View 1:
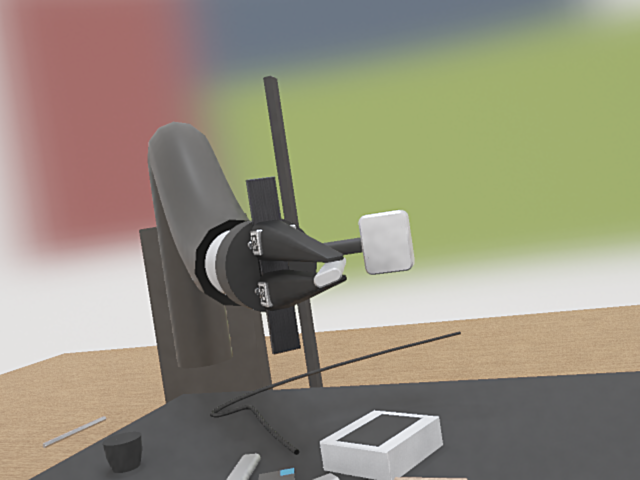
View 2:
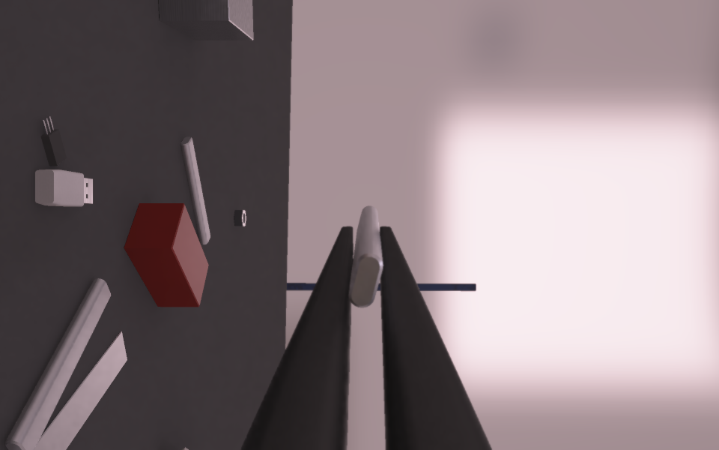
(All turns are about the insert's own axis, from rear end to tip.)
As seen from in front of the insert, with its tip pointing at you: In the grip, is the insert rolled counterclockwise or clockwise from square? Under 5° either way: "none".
counterclockwise
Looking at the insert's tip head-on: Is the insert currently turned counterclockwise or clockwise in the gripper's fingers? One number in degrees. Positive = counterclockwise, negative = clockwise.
14
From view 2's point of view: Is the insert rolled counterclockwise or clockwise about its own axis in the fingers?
clockwise
